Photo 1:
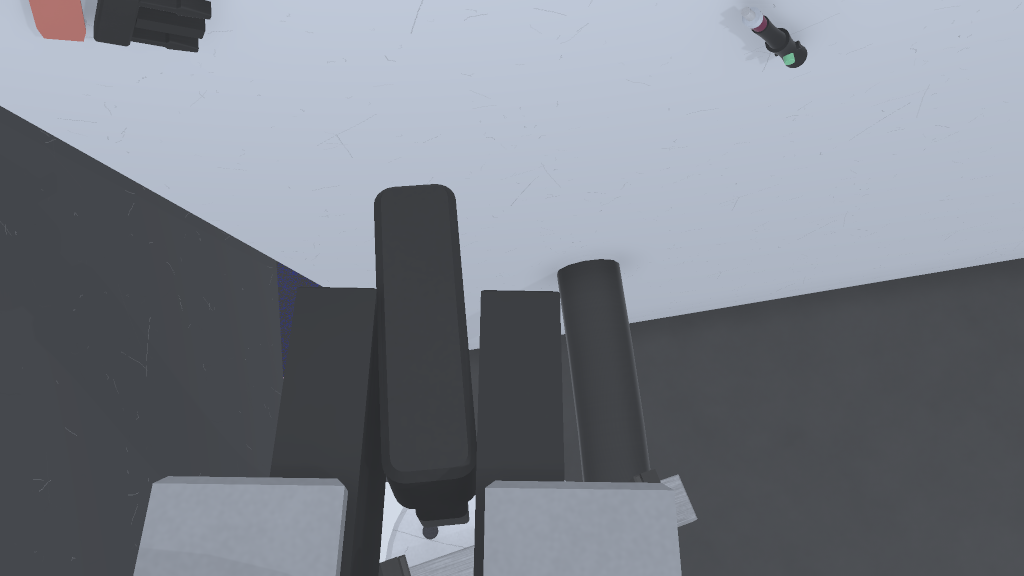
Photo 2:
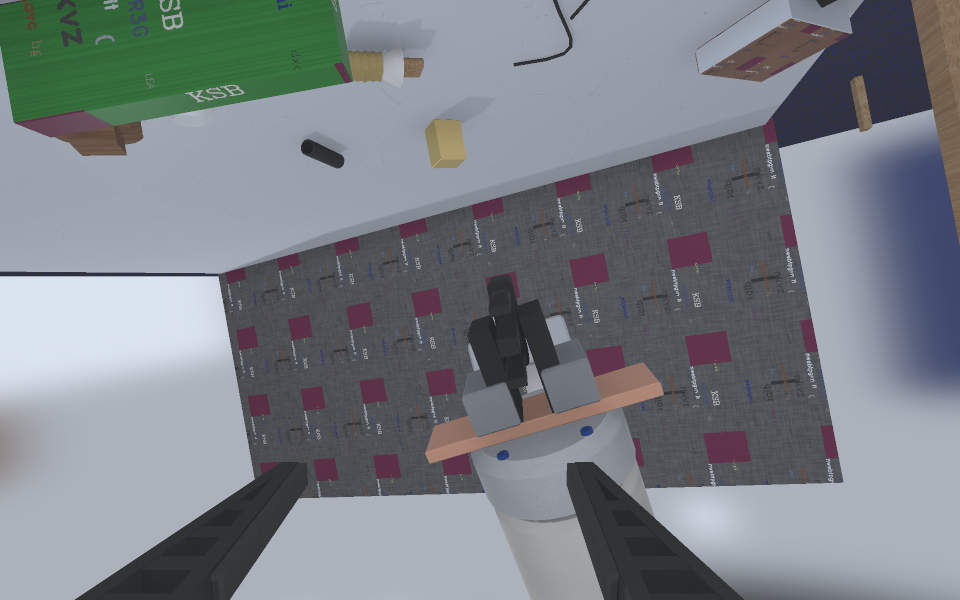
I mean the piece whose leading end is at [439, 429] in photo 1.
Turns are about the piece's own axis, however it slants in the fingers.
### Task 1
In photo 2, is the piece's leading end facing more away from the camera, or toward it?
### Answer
Toward

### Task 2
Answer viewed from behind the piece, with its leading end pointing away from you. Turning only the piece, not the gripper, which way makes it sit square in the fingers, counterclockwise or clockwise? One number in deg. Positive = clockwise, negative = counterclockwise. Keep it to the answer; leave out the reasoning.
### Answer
+6

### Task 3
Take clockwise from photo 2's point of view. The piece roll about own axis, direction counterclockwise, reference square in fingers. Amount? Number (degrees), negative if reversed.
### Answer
-6
